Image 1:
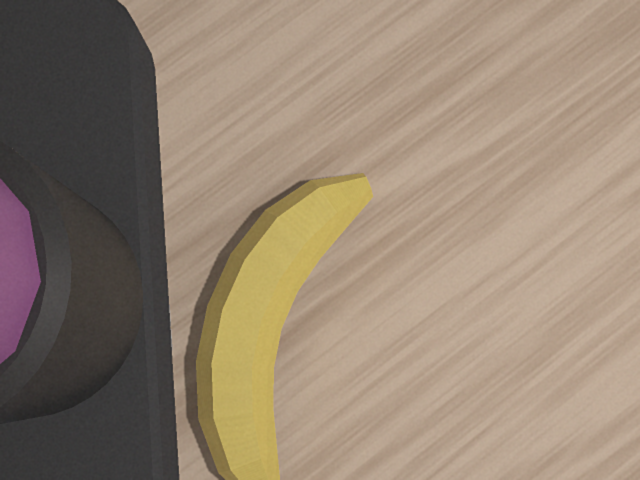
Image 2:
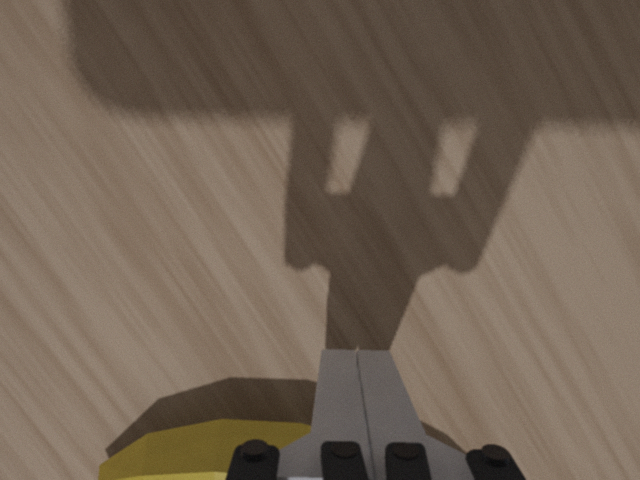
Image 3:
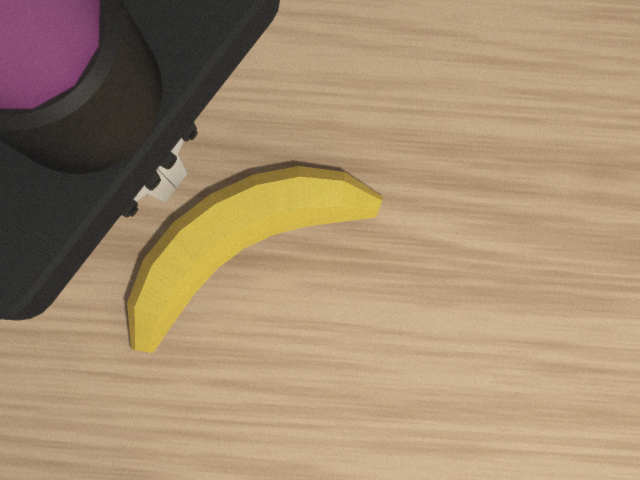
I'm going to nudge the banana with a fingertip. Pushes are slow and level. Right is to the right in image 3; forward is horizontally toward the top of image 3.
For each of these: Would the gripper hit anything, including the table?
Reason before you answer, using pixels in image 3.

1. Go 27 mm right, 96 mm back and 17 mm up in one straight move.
Path of the gripper's tip: (165, 179) to (216, 388)
Height above the table: 14 mm to 31 mm
After 13 mm, a finger hits the banana at (171, 228).
Answer: Yes.
